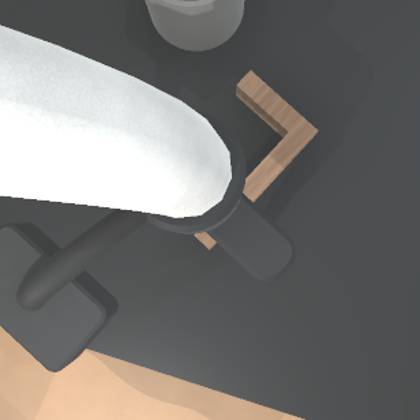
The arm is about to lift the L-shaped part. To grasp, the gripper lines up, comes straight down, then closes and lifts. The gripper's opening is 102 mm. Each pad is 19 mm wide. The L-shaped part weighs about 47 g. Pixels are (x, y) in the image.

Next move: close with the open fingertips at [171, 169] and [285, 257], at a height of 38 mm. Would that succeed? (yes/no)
no
